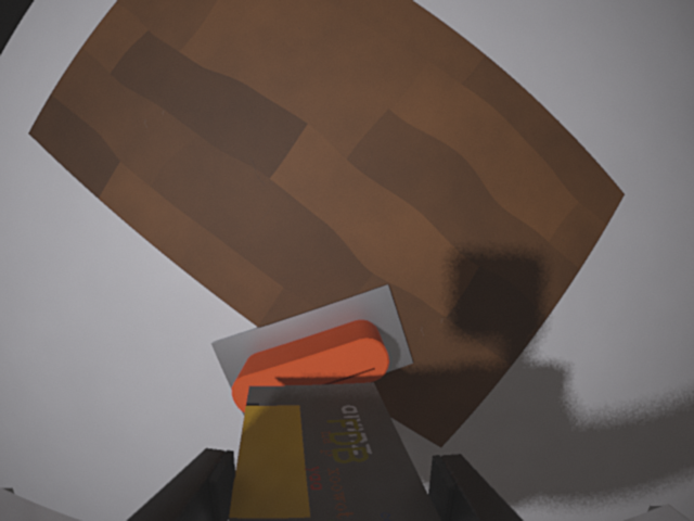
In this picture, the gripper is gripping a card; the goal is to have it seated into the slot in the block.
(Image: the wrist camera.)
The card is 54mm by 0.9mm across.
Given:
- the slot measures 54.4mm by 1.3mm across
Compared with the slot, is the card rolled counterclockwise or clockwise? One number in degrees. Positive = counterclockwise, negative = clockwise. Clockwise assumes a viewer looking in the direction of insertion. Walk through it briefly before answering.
Across its tip, its midline runs from (252, 386) to (370, 383)
Matched to the slot, that would run from (257, 404) to (367, 365)
So it's rolled about 20° clockwise
Answer: -20
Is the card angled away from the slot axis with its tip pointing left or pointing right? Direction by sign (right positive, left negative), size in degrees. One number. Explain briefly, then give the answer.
Tip at (311, 385)
50 mm back along its center line: (323, 455)
If it were straight, that would be at (305, 450)
The difference has a component of 18.0 px right
At about 3.18 px/mm, that's 18.0 / 3.18 = 5.7 mm
Its tail end leans asin(5.7 / 50) = 7° that way, so its tip points left
Answer: -7
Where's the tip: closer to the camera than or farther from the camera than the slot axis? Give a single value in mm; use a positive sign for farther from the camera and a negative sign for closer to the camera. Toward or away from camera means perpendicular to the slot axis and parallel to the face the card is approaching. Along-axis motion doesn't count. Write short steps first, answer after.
Tip at (311, 385), slot at (323, 385)
Gap along the axis ≈ 24.7 mm
Pushed straight in, it lands at (314, 364)
Its miss has a component of 19.8 px closer to the camera
Scale that way ≈ 1.84 px/mm
Offset = 19.8 / 1.84 = 10.8 mm
Answer: -10.8
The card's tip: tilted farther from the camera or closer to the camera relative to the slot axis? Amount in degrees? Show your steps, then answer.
If it were straight, the card would be seen about 25° from end-on
It's seen about 28° from end-on
Its tail end leans 28 - 25 = 3° farther from the camera, so its tip points closer to the camera
Answer: closer, 3°
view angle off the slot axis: 25°
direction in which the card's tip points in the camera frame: [-0.15, -0.17, 0.97]
